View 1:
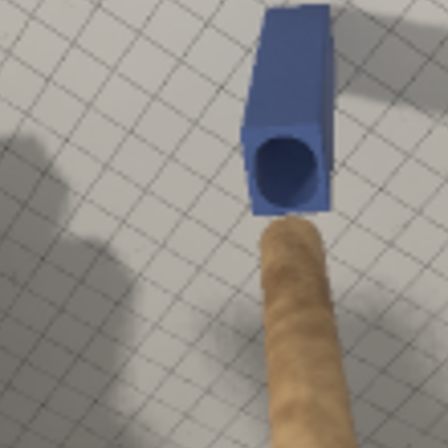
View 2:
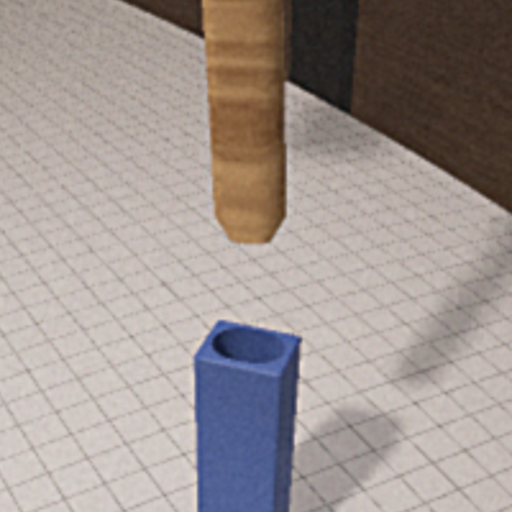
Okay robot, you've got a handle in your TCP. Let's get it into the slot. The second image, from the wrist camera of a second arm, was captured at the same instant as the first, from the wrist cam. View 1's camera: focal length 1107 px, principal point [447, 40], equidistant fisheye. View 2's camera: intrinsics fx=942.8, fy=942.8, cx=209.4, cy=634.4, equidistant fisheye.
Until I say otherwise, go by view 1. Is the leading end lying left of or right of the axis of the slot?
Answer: Right
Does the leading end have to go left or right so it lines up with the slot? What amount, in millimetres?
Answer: 2 mm left
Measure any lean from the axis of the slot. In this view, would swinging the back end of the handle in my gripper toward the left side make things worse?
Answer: No
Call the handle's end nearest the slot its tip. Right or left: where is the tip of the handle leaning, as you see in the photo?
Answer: left
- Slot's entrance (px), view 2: [248, 345]
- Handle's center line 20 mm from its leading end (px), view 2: [247, 116]
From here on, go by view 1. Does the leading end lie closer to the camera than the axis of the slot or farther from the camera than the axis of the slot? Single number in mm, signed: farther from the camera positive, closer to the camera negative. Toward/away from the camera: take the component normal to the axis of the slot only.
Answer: -1
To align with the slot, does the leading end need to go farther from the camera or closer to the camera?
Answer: Farther
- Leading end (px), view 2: [251, 238]
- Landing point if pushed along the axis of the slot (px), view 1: [297, 168]
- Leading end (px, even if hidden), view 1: [291, 240]
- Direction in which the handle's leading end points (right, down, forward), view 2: [0.05, 0.70, 0.71]
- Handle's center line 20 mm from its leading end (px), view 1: [299, 317]
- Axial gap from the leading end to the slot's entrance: 20 mm
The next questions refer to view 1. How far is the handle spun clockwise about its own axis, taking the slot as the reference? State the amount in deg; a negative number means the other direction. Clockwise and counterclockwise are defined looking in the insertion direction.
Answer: -1
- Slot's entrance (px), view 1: [286, 172]
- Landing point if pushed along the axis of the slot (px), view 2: [248, 339]
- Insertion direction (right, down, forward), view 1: [-0.08, -0.39, 0.92]
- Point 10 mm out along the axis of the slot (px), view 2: [249, 295]
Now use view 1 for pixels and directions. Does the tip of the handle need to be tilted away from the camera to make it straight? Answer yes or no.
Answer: no
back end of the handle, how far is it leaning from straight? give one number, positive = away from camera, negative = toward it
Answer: -6°
